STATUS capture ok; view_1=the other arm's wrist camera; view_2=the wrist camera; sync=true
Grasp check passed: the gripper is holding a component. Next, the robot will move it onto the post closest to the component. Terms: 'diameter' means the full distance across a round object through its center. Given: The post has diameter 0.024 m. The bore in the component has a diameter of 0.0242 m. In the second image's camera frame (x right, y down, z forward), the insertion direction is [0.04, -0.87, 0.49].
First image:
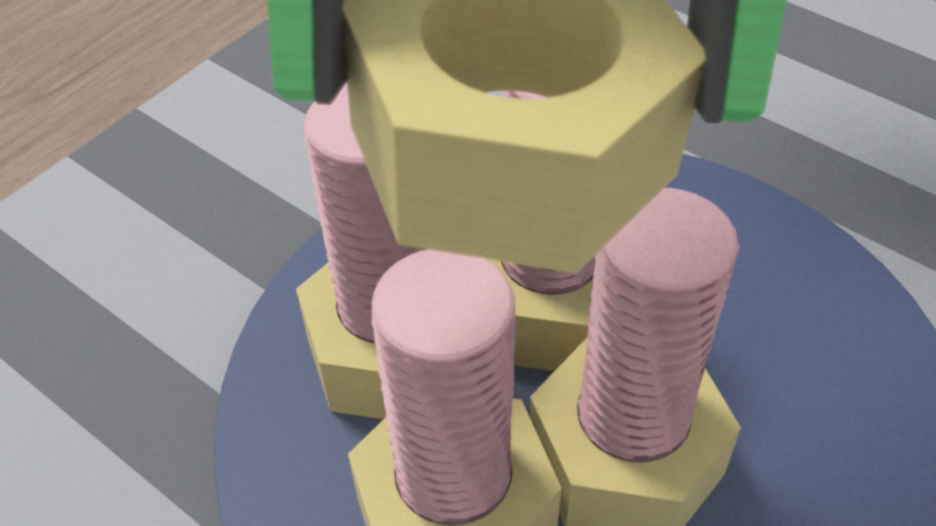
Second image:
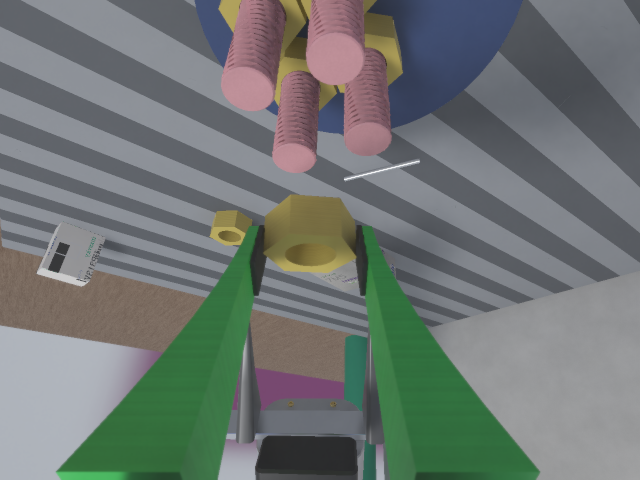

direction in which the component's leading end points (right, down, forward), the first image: [-0.03, 0.63, 0.78]

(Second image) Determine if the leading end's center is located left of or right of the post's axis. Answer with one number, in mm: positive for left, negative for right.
-11
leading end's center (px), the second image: (310, 218)
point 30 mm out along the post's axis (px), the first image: (434, 167)
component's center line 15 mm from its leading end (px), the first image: (518, 65)

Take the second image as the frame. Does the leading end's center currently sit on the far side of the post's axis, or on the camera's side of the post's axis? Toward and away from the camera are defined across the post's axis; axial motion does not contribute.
far side

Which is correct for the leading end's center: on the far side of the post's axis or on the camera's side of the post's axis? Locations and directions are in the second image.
far side
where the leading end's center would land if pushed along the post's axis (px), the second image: (314, 162)
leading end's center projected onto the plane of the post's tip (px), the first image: (508, 310)
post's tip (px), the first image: (442, 299)
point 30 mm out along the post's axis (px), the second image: (289, 206)
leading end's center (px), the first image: (511, 151)
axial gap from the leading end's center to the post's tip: 35 mm
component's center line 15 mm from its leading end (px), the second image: (310, 245)

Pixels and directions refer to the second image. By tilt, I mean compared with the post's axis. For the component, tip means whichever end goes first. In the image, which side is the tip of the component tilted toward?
Left

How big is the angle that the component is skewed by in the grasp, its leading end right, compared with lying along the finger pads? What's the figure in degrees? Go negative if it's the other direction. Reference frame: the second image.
-1
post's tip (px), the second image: (294, 159)
